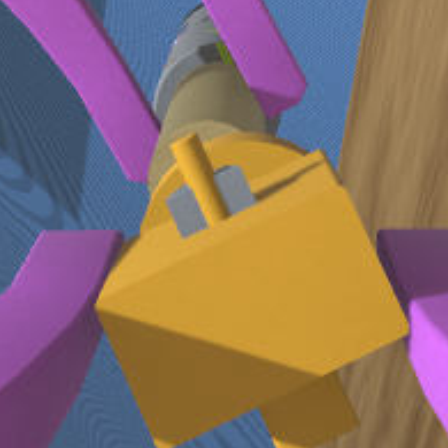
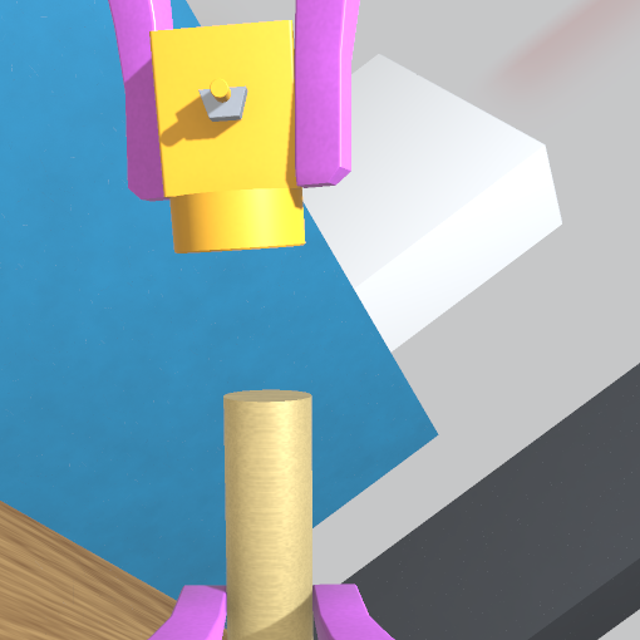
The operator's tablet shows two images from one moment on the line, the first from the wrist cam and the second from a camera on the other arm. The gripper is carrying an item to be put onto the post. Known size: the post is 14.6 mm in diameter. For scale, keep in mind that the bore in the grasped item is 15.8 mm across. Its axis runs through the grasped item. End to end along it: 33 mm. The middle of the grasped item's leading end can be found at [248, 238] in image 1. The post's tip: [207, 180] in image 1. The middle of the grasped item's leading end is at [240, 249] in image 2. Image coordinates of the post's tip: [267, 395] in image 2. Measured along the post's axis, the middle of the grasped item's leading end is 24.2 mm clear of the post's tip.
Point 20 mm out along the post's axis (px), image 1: [202, 226]
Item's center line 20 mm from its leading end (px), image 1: [250, 280]
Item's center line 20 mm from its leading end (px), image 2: [231, 123]
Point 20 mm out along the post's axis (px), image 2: [266, 273]
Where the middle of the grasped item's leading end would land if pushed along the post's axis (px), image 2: [242, 393]
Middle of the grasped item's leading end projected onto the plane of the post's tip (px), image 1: [248, 181]
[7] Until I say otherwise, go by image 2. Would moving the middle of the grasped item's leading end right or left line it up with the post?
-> Right
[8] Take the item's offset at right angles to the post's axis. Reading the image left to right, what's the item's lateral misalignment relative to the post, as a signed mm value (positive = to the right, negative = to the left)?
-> -4.2 mm
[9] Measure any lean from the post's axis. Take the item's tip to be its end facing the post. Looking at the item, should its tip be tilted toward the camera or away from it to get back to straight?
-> toward
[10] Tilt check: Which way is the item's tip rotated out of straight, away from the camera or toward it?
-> The tip is rotated 5° away from the camera.
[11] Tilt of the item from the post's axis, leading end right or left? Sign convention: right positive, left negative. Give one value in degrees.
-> 3
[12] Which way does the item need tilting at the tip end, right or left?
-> Left
